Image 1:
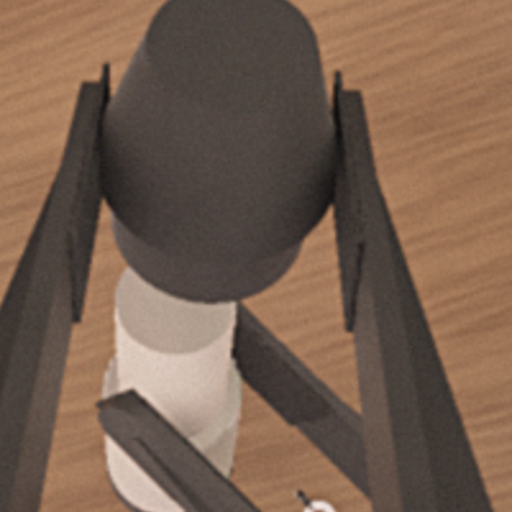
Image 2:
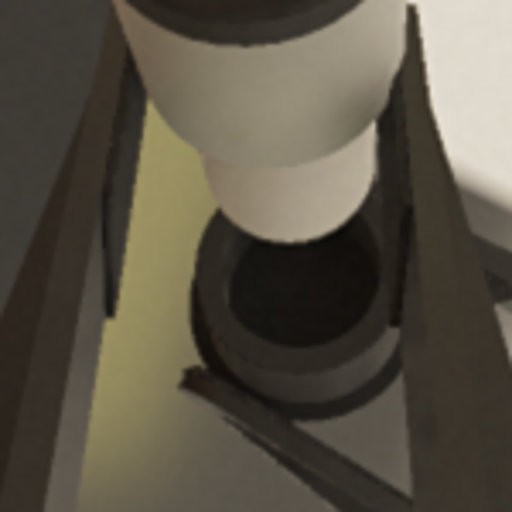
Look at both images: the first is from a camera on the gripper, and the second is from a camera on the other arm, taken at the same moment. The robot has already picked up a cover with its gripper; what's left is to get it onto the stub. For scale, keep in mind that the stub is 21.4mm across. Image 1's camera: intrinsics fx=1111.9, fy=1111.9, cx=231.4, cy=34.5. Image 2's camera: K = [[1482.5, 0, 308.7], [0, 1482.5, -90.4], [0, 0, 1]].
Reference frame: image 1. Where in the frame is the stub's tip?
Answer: [175, 298]
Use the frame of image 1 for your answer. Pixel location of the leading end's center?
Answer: [208, 215]
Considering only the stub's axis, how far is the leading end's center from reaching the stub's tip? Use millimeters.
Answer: 30.6 mm
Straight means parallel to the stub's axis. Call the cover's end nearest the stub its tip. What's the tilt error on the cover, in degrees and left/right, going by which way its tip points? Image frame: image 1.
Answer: 2.1° left
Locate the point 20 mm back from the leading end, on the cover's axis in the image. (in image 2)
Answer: [306, 307]
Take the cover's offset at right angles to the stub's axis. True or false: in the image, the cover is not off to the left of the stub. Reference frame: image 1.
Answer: True
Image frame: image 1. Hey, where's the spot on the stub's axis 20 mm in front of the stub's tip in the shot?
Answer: [178, 237]
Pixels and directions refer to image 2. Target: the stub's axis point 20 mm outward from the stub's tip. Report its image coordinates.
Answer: [297, 207]
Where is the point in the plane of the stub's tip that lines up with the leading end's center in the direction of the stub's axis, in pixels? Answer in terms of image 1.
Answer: [201, 312]
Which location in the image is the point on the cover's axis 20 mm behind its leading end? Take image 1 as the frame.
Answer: [219, 140]
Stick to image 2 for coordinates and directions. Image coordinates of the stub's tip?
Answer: [289, 158]
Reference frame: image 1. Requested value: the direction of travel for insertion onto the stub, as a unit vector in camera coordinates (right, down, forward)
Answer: [-0.05, 0.68, 0.74]
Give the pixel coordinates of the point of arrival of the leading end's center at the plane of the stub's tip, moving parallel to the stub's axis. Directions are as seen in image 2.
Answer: [288, 199]
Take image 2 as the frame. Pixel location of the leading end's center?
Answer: [300, 266]
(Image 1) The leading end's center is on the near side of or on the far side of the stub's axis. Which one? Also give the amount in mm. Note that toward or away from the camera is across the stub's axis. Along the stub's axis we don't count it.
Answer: 2.6 mm to the near side
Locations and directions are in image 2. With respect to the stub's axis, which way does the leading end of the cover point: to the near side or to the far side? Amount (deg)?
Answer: 2.5° to the far side
